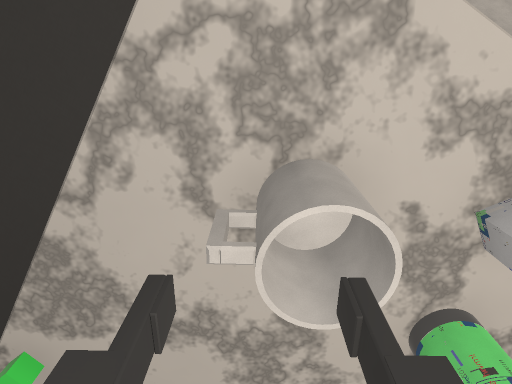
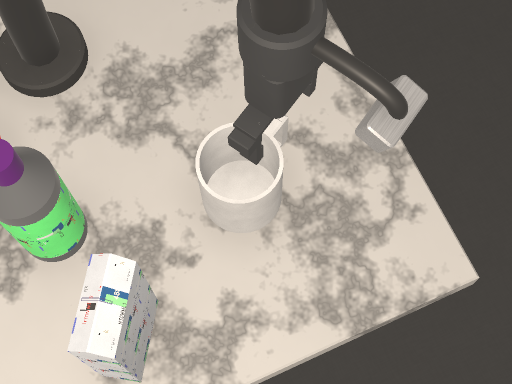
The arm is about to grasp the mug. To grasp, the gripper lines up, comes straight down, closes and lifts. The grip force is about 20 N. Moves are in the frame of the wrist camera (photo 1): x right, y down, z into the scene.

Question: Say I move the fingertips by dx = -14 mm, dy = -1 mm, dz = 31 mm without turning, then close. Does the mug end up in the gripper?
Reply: No

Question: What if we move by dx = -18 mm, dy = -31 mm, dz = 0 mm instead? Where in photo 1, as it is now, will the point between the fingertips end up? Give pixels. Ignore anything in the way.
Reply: (210, 217)

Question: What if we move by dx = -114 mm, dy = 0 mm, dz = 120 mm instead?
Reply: (108, 245)

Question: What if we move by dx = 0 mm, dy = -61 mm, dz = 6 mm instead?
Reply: (256, 145)

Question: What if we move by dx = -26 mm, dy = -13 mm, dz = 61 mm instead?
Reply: (212, 240)

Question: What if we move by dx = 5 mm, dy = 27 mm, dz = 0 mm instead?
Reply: (268, 361)

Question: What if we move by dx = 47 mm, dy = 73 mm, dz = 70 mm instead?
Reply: (332, 376)

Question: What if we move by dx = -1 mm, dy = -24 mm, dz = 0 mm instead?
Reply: (253, 235)
